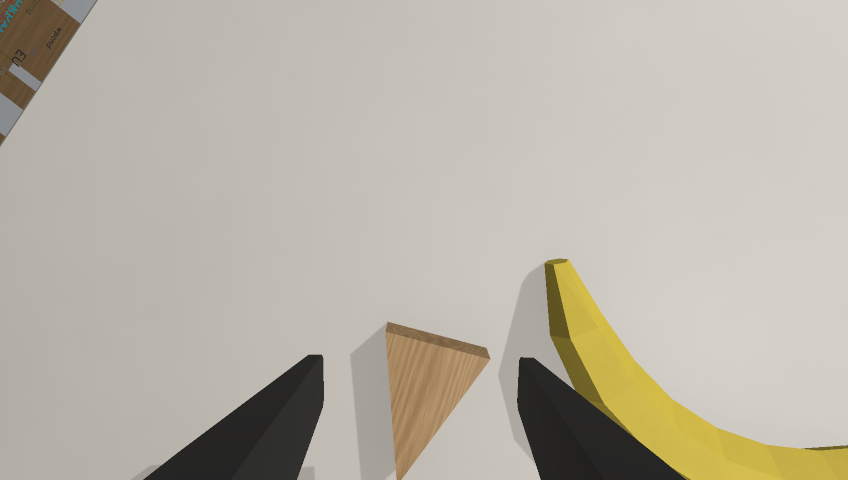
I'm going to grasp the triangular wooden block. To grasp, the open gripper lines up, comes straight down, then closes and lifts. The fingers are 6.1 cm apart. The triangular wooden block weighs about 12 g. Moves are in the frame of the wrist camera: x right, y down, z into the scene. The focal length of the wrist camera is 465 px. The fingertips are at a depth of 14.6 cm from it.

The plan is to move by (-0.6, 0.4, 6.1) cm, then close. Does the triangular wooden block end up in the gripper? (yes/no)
no

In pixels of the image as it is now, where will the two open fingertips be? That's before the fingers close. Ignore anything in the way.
(339, 346) and (476, 348)
